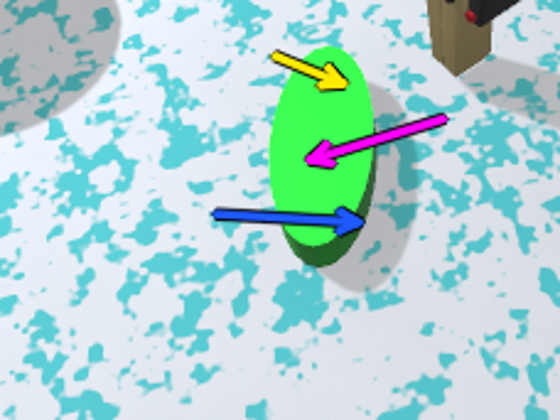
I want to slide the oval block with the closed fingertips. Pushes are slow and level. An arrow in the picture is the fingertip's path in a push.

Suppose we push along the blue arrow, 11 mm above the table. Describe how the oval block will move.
It slides, and turns counterclockwise by about 45° (seen from above).
